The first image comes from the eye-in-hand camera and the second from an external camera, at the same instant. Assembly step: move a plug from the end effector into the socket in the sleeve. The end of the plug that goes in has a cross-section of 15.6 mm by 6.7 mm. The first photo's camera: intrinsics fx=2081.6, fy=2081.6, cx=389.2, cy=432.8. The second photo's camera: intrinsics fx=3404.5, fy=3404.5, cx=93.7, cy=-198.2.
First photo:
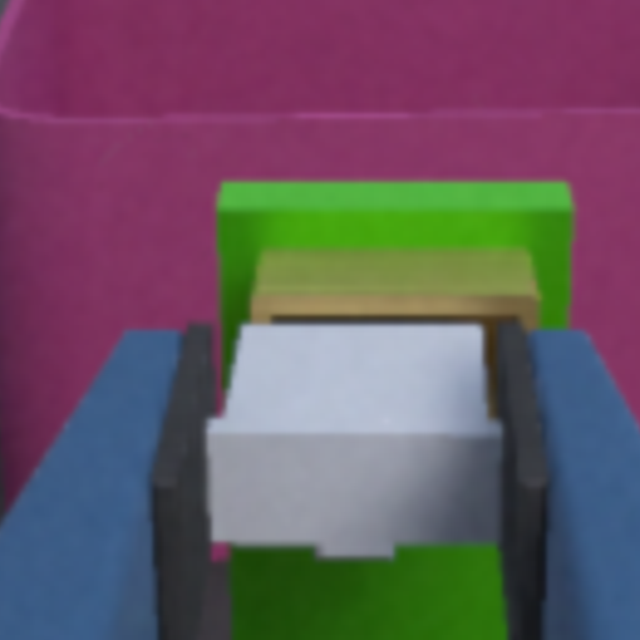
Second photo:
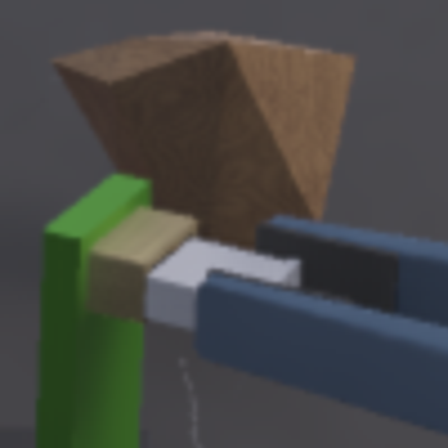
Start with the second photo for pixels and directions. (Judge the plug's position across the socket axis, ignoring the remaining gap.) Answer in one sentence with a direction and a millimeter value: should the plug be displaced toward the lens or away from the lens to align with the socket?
It should be displaced 1.9 mm away from the lens.
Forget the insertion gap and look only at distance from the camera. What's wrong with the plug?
Too close to the camera.
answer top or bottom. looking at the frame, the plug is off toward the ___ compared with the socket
bottom
